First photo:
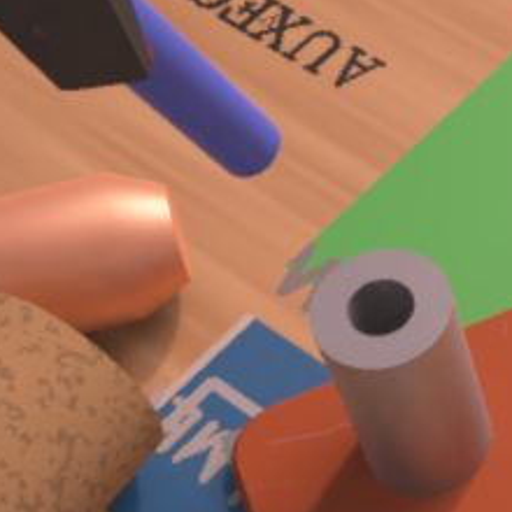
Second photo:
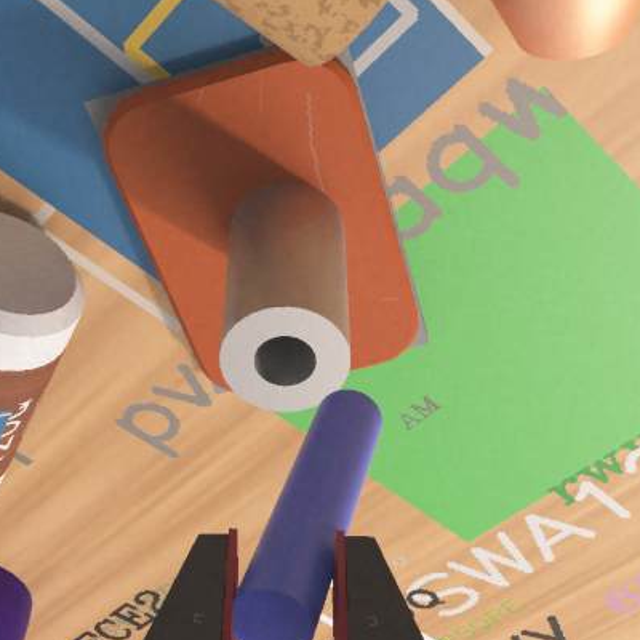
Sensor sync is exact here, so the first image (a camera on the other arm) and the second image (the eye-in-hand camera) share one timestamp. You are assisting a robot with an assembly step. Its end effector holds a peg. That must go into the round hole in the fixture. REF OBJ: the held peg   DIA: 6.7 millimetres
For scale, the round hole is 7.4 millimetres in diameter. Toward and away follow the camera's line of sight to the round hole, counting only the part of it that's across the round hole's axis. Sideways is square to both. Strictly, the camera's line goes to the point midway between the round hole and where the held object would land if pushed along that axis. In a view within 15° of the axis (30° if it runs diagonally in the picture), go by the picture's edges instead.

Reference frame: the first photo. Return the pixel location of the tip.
(249, 146)
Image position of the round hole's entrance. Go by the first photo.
(380, 307)
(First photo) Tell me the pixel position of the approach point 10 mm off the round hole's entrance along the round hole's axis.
(360, 252)
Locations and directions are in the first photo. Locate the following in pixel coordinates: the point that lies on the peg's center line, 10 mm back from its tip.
(199, 101)
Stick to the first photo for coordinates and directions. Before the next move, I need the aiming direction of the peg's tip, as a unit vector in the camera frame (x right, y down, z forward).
[0.29, 0.29, 0.91]
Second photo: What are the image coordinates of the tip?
(349, 419)
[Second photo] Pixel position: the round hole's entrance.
(285, 361)
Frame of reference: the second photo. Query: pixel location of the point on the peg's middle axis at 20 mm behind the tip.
(308, 526)
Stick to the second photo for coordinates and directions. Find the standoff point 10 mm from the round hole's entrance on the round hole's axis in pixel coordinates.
(284, 416)
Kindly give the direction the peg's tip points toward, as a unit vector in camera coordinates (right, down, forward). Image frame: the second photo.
[0.21, -0.52, 0.83]
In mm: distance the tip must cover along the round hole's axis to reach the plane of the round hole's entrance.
20.7 mm
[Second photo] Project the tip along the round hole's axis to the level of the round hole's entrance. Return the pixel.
(344, 300)
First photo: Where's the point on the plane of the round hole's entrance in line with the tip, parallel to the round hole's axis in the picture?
(300, 268)
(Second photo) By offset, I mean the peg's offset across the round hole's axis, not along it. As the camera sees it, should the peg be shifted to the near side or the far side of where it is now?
the far side
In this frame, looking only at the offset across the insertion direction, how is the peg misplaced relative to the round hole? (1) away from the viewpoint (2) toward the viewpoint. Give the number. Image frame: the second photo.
2
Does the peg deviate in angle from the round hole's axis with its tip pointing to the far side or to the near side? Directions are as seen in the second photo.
Far side
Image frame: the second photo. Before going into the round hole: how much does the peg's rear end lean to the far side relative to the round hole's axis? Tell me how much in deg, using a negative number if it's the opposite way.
-13
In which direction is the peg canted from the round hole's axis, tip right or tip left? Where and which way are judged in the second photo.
Right
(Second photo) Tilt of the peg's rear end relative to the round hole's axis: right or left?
Left
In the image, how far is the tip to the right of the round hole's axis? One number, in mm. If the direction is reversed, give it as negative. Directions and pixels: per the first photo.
-6.5
